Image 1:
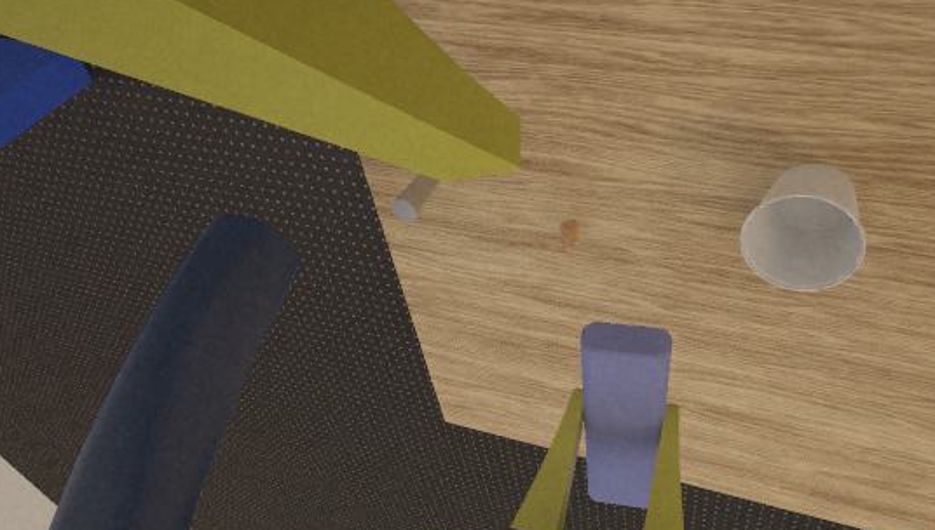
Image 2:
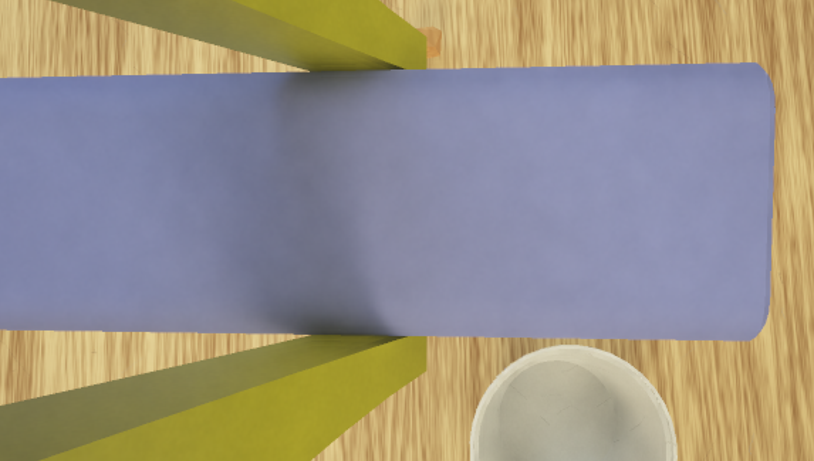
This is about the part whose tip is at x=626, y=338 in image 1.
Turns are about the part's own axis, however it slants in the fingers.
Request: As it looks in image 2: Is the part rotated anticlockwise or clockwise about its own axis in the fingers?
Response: clockwise
